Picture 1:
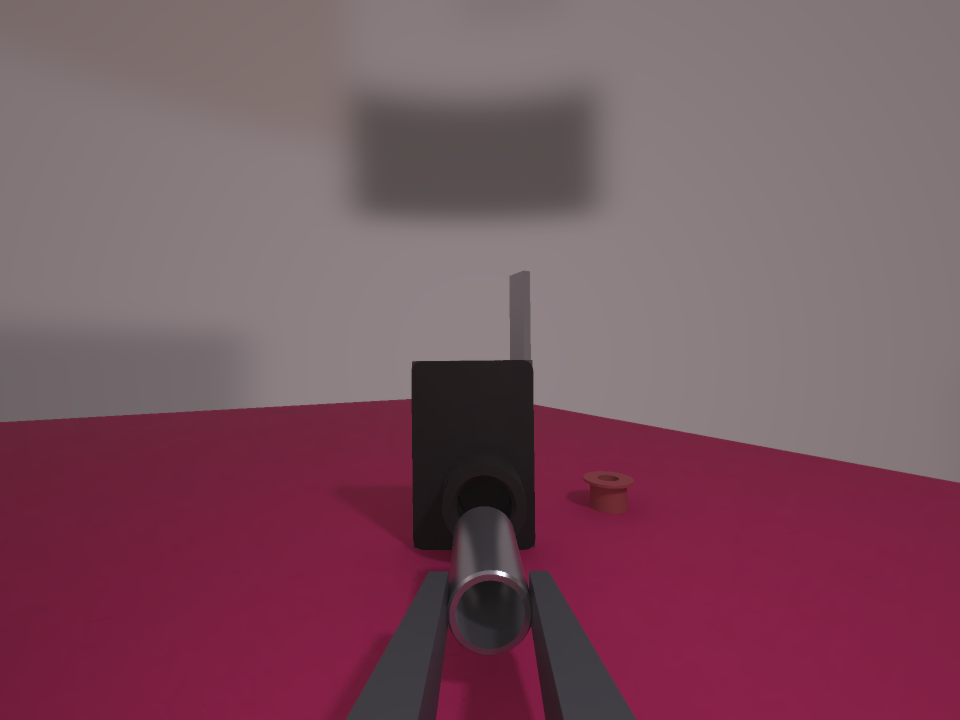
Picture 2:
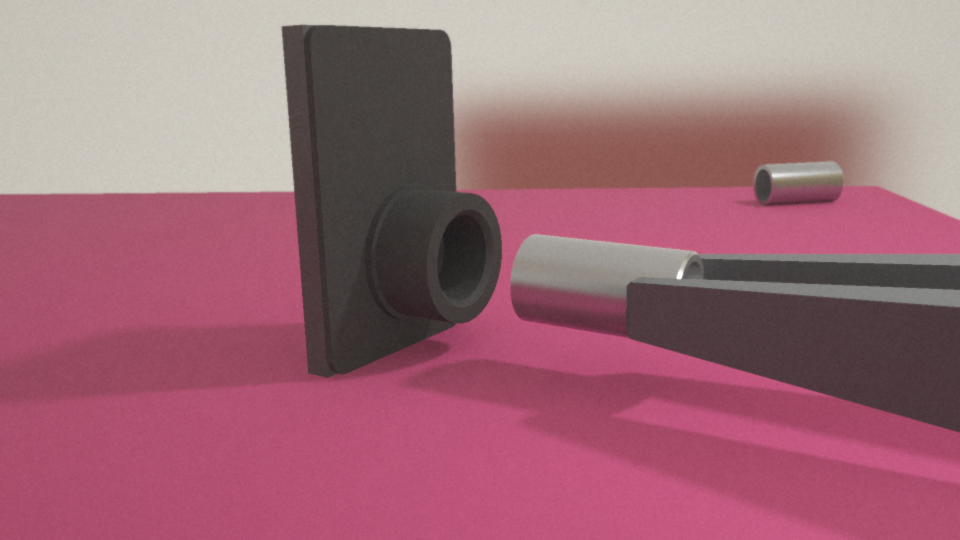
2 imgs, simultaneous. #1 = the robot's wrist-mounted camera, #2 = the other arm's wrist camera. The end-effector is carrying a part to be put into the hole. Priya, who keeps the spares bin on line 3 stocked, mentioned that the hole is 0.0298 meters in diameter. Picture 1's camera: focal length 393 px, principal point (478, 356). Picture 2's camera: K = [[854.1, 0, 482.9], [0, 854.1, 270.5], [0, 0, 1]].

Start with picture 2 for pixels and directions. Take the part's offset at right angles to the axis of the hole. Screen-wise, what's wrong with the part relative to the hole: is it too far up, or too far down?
It's too far down on the screen.

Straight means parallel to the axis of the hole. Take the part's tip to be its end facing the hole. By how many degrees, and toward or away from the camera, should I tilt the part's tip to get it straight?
3 degrees, away from the camera.

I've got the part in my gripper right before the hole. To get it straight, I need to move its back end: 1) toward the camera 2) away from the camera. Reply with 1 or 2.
1

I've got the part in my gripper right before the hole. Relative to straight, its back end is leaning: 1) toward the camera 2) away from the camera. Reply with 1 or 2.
2

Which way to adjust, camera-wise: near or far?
Near.

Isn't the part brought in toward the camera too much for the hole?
No

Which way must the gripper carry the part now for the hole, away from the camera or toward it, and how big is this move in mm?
Toward the camera, 0.8 mm.
